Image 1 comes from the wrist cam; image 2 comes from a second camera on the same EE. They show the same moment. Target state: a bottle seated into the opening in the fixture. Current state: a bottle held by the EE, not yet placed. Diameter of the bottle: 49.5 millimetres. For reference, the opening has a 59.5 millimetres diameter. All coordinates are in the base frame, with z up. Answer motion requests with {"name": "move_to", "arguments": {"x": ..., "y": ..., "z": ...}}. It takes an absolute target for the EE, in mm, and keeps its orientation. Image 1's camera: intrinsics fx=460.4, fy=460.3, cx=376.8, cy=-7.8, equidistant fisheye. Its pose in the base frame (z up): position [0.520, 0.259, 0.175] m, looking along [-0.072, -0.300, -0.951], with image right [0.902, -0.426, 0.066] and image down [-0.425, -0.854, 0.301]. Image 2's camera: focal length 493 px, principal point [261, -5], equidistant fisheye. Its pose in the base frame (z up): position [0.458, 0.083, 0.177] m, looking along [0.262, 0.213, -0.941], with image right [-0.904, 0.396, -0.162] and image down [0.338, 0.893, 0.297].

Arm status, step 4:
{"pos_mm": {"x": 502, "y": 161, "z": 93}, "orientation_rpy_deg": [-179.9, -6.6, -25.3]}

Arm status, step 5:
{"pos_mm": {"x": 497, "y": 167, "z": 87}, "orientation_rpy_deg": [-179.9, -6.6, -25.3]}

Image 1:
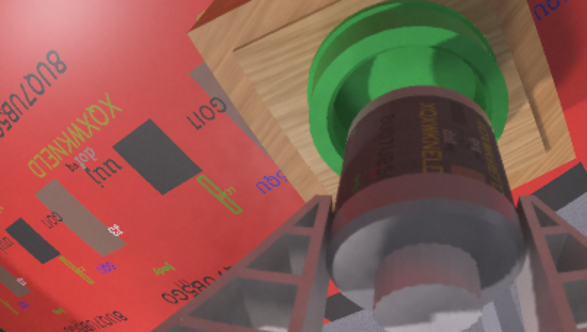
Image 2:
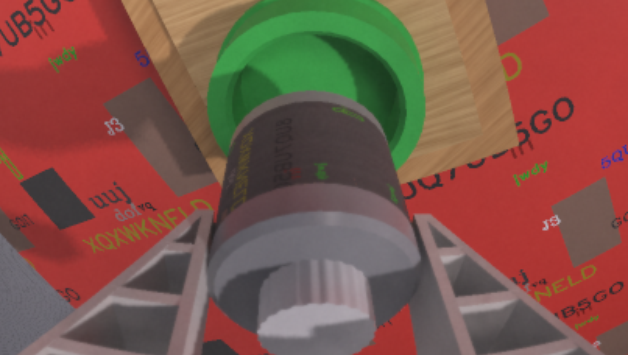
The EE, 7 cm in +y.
{"name": "move_to", "arguments": {"x": 497, "y": 237, "z": 87}}
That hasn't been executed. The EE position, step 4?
{"x": 502, "y": 161, "z": 93}
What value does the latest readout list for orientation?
[-179.9, -6.6, -25.3]
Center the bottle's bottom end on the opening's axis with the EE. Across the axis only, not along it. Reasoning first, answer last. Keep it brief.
Now at {"x": 497, "y": 167, "z": 87}
Move by {"x": -2, "y": -2, "z": 0}
x: 497 - 2 = 495
y: 167 - 2 = 165
z: 87 + 0 = 87
Final answer: {"name": "move_to", "arguments": {"x": 495, "y": 165, "z": 87}}
